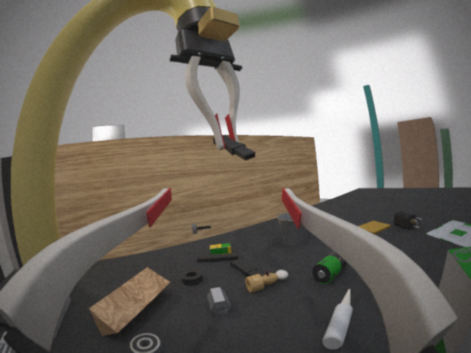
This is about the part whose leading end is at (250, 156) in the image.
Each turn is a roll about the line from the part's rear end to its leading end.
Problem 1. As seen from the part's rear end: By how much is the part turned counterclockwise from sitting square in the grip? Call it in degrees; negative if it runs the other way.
-15
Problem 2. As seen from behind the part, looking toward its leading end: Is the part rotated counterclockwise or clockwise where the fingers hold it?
Clockwise
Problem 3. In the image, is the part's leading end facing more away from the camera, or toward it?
Toward
